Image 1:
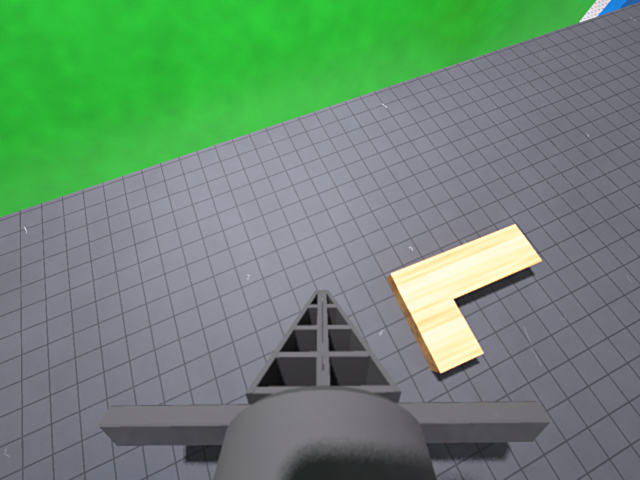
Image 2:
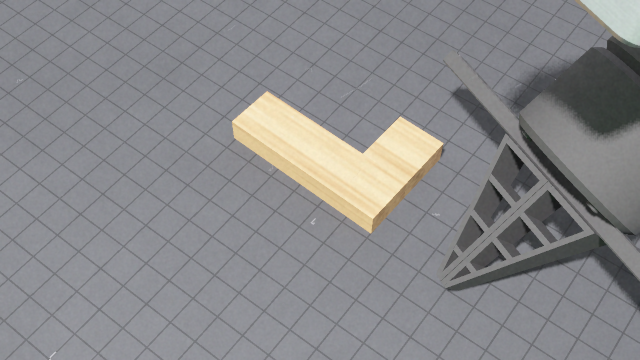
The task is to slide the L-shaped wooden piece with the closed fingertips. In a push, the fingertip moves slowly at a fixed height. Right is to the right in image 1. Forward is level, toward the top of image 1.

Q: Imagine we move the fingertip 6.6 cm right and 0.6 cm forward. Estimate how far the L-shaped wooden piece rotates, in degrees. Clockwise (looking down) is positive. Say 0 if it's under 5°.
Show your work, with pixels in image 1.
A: The push goes from (322, 298) to (451, 286).
In image 1, it goes mostly right.
The center of mass is at (456, 285).
The push's line passes through the center of mass.
Pushing right, through the center of mass, slides it with almost no turn.
Answer: 0
